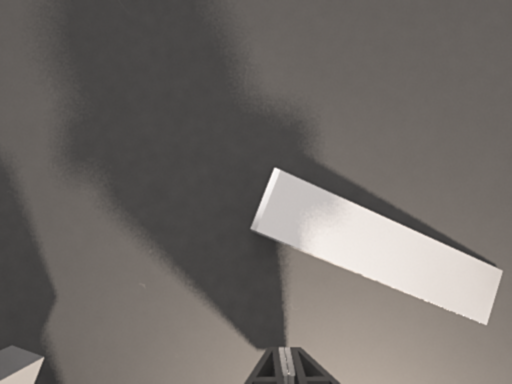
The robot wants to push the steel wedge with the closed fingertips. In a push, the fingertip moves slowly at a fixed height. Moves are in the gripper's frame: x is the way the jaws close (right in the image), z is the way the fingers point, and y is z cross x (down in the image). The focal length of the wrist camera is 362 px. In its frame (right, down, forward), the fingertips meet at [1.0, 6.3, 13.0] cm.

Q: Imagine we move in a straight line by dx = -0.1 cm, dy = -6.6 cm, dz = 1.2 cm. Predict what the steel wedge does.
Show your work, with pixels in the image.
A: The push goes from [284, 368] to [278, 184].
In the image, it goes mostly up.
The center of mass is at [349, 238].
The push's line passes left of the center of mass.
Pushing up, left of the center of mass, turns it clockwise.
Answer: It slides, and turns clockwise by about 30° (seen from above).
